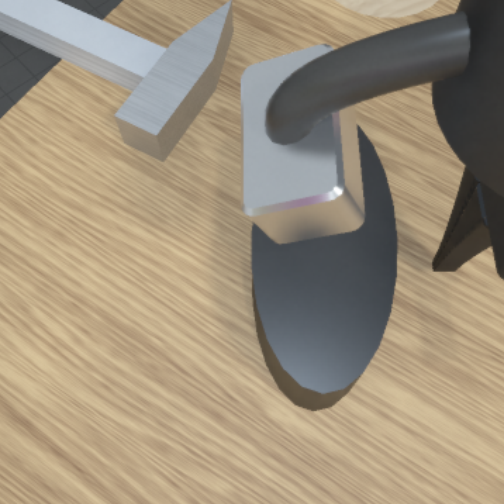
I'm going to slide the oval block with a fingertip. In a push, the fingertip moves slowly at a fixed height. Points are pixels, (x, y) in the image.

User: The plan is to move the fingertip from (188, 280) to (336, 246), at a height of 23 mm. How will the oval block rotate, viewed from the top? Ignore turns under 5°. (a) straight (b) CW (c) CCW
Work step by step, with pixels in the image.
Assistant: In the image, it goes mostly right.
The center of mass is at (319, 255). Projected to the push's height, it's at (320, 251).
The push's line passes through the center of mass.
Pushing right, through the center of mass, slides it with almost no turn.
Answer: a
